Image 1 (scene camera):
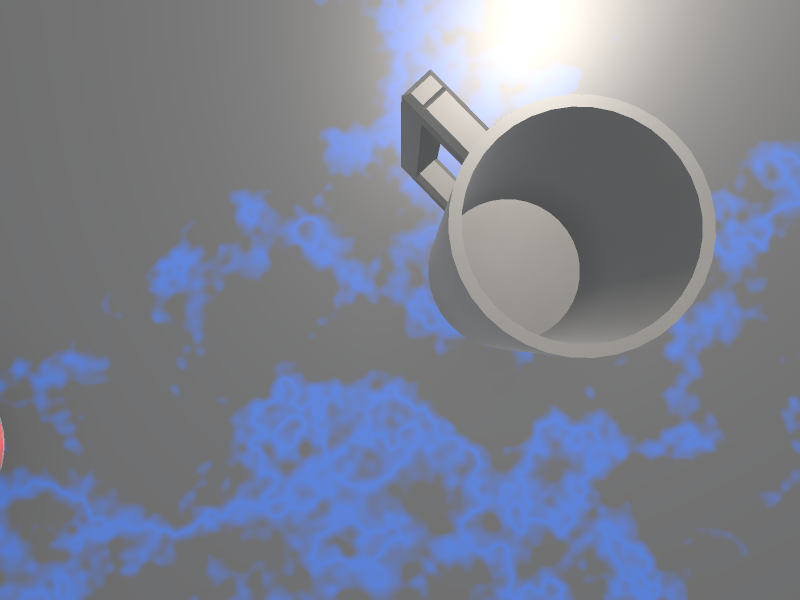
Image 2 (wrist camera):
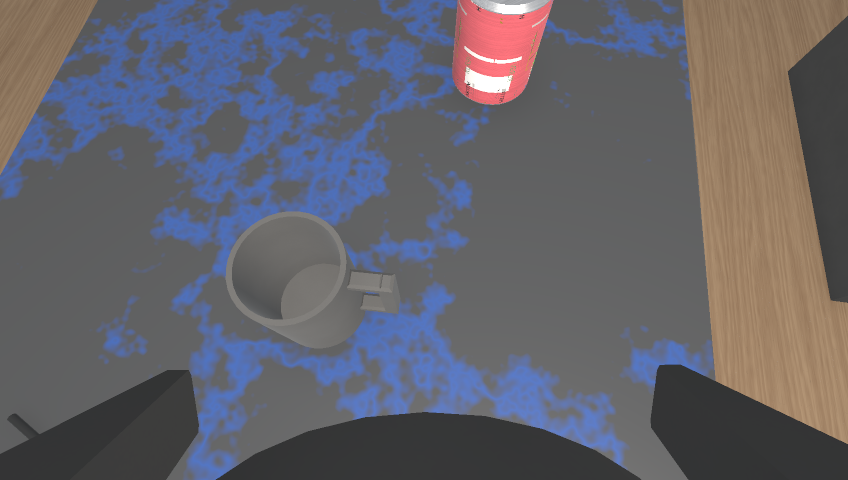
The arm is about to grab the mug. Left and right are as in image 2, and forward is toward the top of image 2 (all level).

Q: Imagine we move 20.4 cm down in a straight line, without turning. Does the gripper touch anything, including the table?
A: No.
